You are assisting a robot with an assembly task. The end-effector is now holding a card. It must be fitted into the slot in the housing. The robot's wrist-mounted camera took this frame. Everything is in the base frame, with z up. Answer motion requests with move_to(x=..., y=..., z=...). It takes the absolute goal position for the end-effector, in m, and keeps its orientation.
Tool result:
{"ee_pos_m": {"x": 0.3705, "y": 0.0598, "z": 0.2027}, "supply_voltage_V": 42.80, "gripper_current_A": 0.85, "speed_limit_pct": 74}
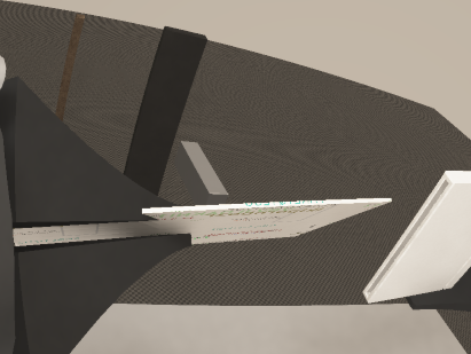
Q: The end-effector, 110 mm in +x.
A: move_to(x=0.4805, y=0.0598, z=0.2027)
